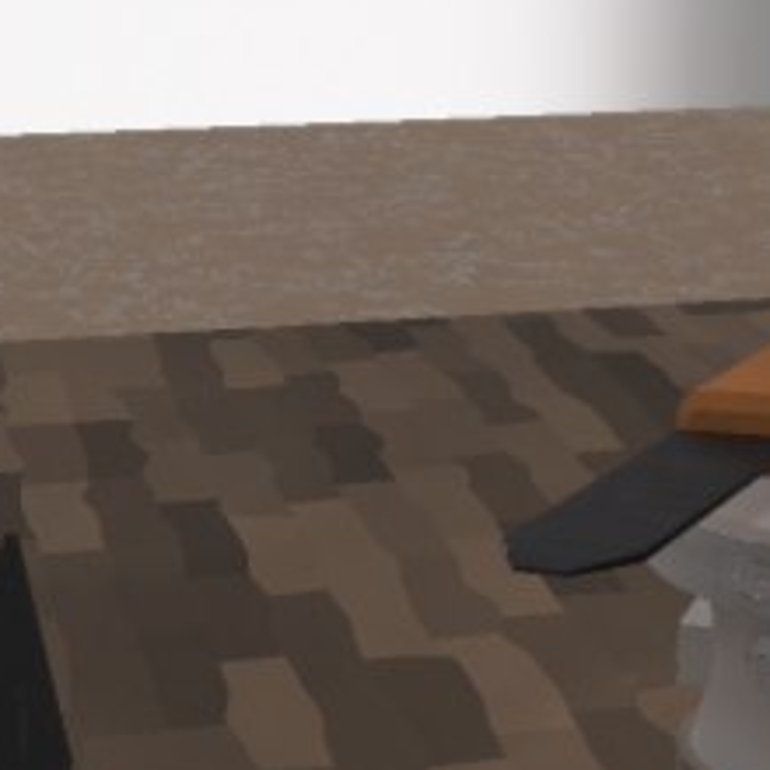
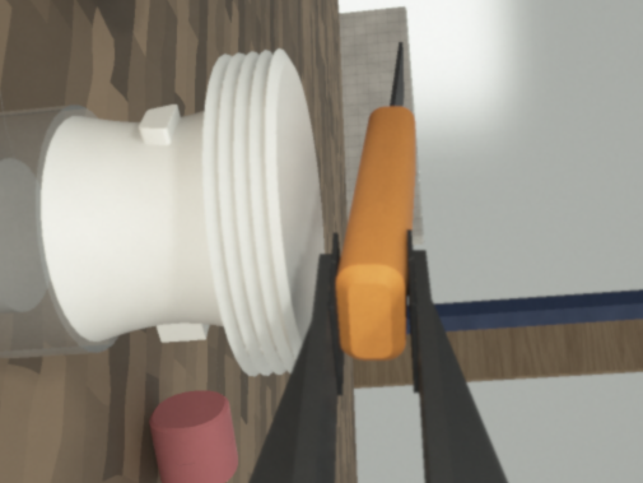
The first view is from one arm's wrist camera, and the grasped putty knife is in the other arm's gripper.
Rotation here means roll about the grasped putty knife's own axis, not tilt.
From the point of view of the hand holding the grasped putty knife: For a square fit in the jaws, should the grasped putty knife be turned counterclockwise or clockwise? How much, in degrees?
0.8° counterclockwise
